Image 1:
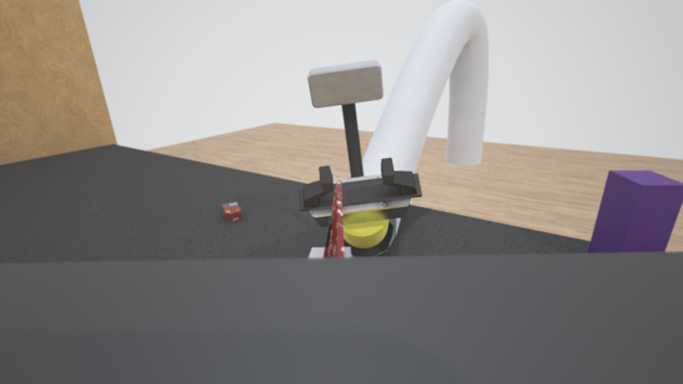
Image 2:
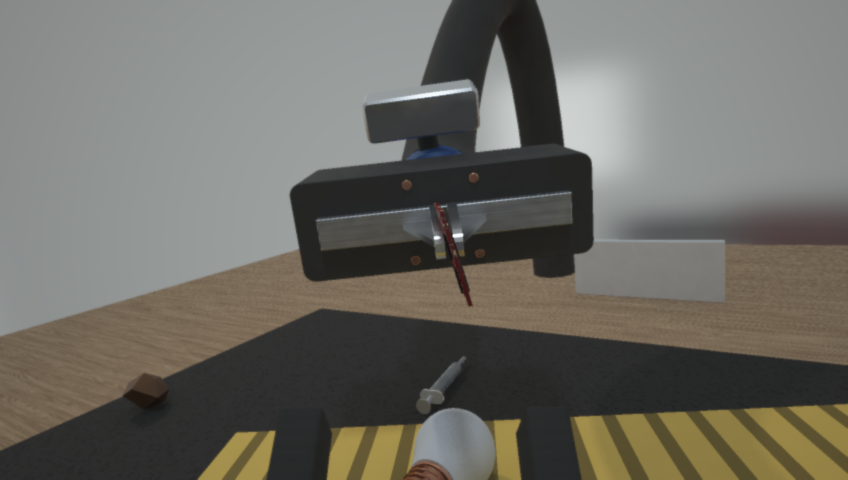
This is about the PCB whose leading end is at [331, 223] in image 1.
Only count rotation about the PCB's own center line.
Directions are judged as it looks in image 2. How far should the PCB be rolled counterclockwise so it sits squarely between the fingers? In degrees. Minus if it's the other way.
-11.1

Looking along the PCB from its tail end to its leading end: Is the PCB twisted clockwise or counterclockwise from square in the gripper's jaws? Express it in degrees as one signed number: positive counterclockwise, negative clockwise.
-11.1

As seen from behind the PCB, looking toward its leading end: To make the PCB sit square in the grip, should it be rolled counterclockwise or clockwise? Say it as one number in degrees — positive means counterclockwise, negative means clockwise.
11.1

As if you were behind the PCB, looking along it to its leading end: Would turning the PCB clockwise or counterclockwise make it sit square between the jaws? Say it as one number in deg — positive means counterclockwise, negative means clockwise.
11.1

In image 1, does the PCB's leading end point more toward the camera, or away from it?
Away
